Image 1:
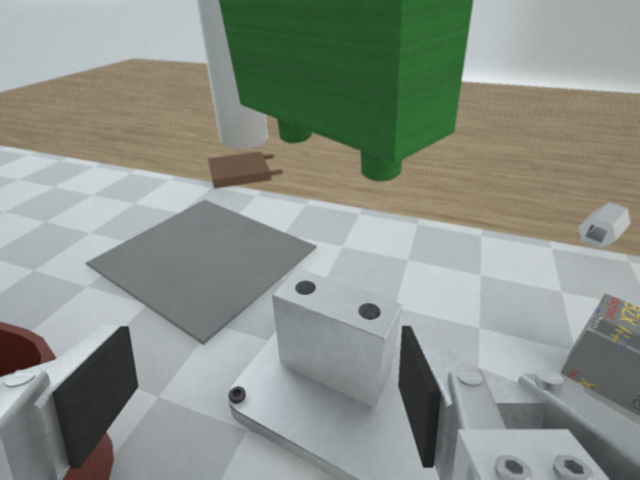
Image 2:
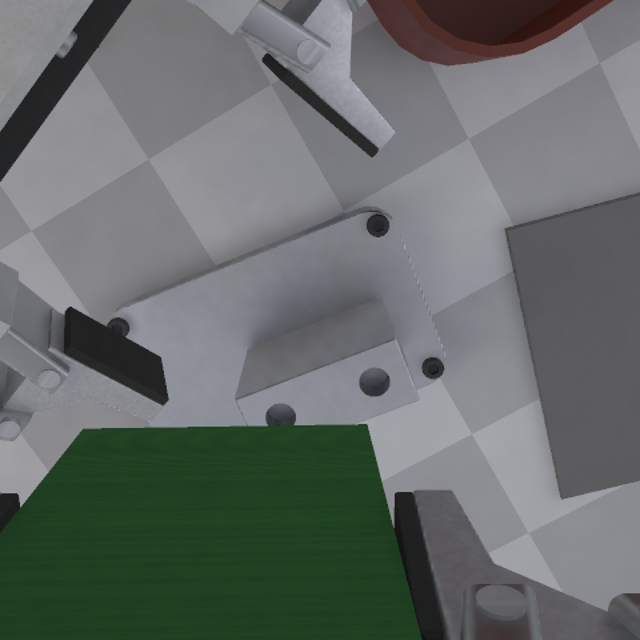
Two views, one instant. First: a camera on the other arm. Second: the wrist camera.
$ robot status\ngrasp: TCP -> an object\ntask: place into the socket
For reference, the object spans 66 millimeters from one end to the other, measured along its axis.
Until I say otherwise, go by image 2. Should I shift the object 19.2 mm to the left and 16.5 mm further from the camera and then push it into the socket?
Not yet. That move goes the wrong way. Swing the object's tail end 4° further from the camera, pivoting on its tip. Turn it 22° anticlockwise, as seen from its tail end. Move the object 19.2 mm to the right and 16.5 mm further from the camera. Then slide it straight in.

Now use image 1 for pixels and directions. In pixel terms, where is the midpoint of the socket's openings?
(336, 299)

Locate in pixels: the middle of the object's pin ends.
(334, 153)

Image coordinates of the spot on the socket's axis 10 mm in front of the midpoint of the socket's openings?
(336, 279)

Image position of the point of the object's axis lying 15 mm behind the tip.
(329, 79)

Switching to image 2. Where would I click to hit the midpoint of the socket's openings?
(327, 400)

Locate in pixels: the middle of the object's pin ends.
(231, 452)

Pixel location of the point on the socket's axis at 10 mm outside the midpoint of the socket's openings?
(328, 415)

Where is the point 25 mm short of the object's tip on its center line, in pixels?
(216, 517)

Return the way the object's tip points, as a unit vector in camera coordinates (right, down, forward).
[-0.03, -0.20, 0.98]

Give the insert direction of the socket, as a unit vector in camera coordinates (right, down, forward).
[-0.01, -0.27, 0.96]

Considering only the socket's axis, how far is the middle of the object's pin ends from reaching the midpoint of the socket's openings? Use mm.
68.3 mm

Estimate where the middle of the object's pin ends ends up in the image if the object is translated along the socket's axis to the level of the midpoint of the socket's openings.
(258, 335)

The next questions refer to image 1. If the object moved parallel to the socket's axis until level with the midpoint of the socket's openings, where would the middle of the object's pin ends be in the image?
(331, 355)
